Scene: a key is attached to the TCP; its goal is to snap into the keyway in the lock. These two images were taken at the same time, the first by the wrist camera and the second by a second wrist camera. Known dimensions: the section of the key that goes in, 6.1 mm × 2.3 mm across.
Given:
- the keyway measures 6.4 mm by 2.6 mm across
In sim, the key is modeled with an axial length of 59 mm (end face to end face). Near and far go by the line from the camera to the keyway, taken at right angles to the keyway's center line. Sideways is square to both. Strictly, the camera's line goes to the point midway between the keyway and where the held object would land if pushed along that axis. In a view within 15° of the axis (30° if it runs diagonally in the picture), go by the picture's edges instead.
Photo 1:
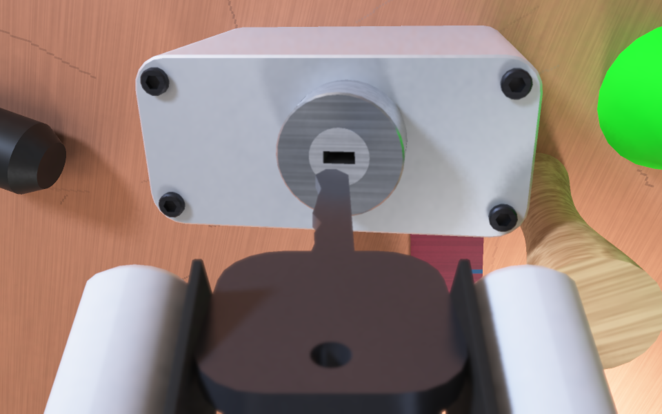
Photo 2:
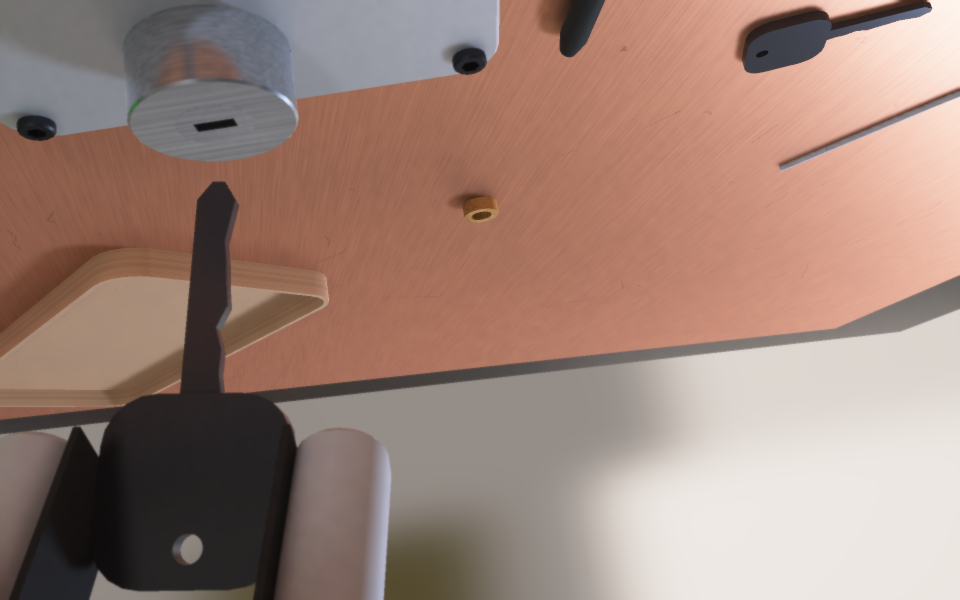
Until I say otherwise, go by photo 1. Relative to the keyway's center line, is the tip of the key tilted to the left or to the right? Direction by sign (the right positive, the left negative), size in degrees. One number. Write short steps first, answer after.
Tip at (331, 175)
50 mm back along its center line: (331, 343)
If it were straight, that would be at (256, 337)
The difference has a component of 69.8 px to the right
At about 9.76 px/mm, that's 69.8 / 9.76 = 7.2 mm
Its back end leans asin(7.2 / 50) = 8° that way, so its tip points to the left
Answer: -8

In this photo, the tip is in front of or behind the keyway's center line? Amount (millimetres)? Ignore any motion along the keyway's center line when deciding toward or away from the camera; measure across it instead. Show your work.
Photo 1: tip at (331, 175), keyway at (338, 157)
Photo 2: tip at (221, 184), keyway at (215, 124)
Let g be the gap along the axis, d the offset away from photo 1's camera, and s the offset to the right in photo 1
s ≈ 0.0 mm
In photo 1 it looks 3.5 mm out along the axis: 0.34 g + 0.94 d = 3.5
In photo 2 it looks 9.0 mm out along the axis: 0.87 g - 0.48 d - 0.08 s = 9.0
Solving: g = 10.3 mm, d = 0.0 mm
Answer: 0.0 mm
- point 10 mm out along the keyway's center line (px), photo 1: (331, 174)
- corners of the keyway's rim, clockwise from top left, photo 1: (322, 151), (354, 151), (355, 164), (323, 163)
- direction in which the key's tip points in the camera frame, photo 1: [0.00, -0.39, 0.92]
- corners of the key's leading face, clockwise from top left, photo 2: (212, 181), (224, 181), (229, 187), (217, 187)
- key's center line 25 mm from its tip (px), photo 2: (208, 342)
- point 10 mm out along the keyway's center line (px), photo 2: (220, 182)
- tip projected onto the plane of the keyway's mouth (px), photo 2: (215, 124)
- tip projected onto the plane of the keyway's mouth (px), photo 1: (338, 157)
